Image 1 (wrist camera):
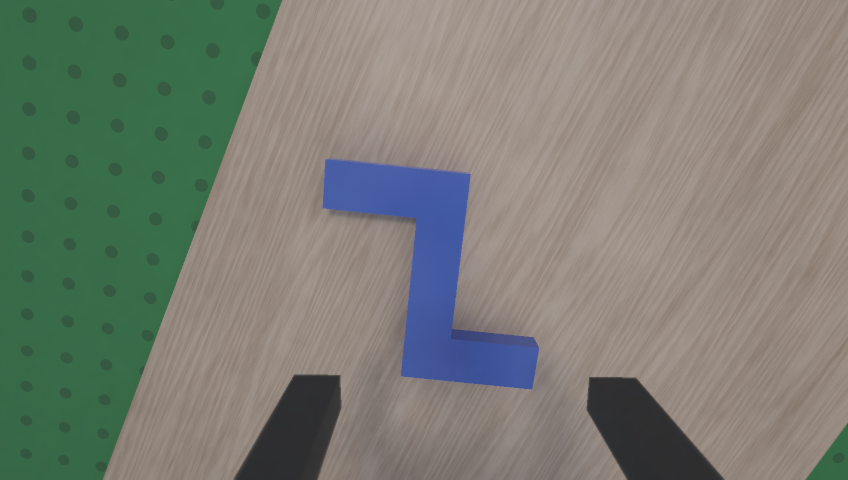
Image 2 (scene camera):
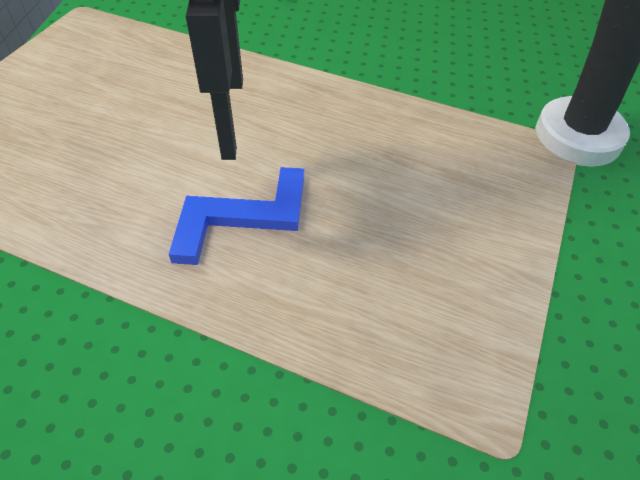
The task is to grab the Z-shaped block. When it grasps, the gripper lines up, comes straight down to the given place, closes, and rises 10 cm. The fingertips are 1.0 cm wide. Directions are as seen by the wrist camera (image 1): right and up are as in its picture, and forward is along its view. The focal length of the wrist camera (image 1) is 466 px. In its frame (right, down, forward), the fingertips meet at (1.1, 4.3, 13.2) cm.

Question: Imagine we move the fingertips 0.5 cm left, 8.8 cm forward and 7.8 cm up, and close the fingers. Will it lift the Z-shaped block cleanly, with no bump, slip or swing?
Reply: No.

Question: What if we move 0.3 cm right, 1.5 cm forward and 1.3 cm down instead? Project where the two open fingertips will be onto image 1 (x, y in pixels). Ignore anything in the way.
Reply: (357, 418) and (579, 420)

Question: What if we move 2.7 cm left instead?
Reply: (245, 391) and (491, 393)

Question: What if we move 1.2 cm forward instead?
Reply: (347, 379) and (573, 381)

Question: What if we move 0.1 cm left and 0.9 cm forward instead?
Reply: (342, 380) and (572, 382)

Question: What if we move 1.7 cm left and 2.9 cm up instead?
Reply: (281, 289) and (527, 291)

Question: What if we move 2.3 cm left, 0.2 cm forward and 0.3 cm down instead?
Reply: (261, 400) and (503, 402)

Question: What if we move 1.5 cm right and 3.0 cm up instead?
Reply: (391, 286) and (638, 287)

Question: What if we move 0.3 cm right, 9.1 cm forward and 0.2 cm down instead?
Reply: (381, 334) and (527, 335)
